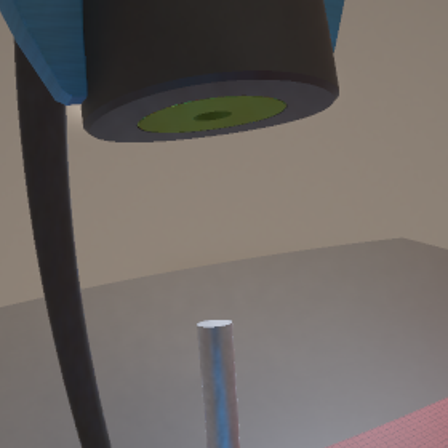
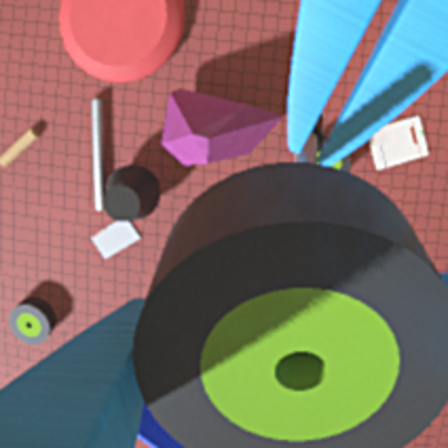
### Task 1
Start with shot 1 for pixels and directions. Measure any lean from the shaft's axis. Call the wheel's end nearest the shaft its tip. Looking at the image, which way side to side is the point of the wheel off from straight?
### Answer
Right

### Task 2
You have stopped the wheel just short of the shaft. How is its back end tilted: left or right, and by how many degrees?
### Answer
Left, 4°

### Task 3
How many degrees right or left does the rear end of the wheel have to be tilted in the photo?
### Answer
4° right.

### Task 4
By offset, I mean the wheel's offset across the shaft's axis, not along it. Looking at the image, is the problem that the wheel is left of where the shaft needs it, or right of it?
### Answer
It's right of it.

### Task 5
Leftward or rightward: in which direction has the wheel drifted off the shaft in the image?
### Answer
Rightward

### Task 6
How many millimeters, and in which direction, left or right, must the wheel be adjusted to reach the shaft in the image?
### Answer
2 mm, left

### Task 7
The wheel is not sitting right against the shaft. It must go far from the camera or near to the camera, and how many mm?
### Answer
Far from the camera, by 2 mm.

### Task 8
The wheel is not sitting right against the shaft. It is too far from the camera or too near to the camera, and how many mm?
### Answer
Too near to the camera, by 2 mm.

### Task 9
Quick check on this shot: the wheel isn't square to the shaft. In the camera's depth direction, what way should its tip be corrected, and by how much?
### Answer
Toward the camera, 2°
